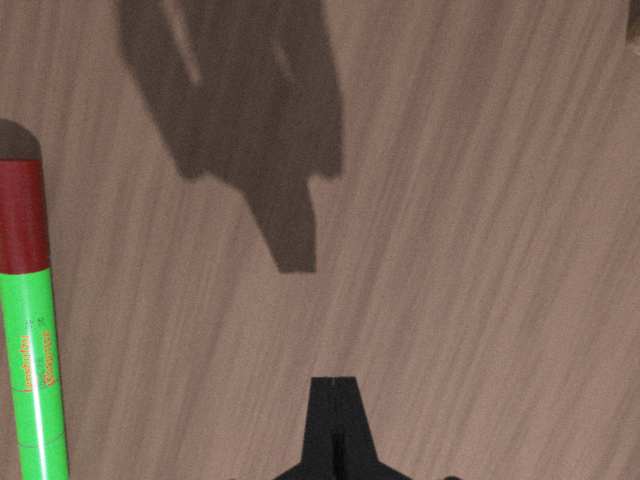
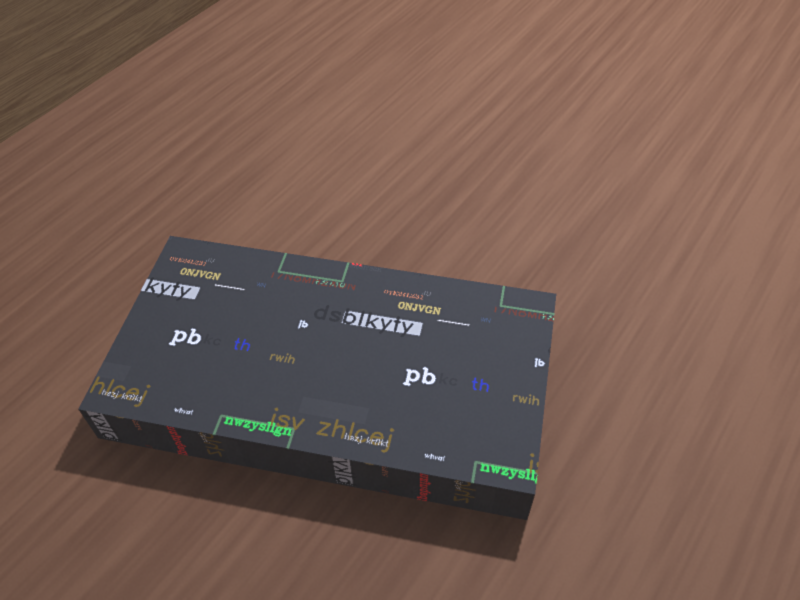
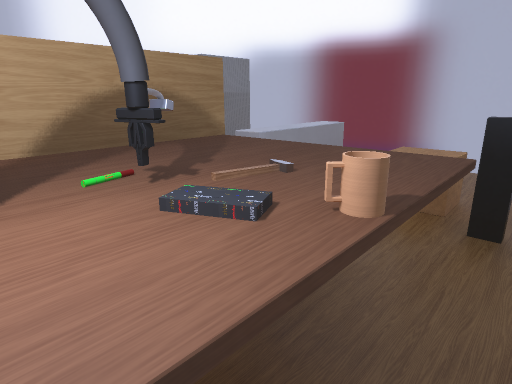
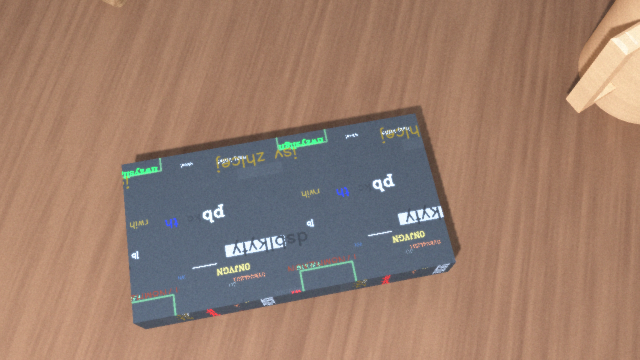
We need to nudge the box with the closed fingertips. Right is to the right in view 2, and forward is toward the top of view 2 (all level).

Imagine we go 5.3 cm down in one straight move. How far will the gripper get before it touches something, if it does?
About 4.9 cm
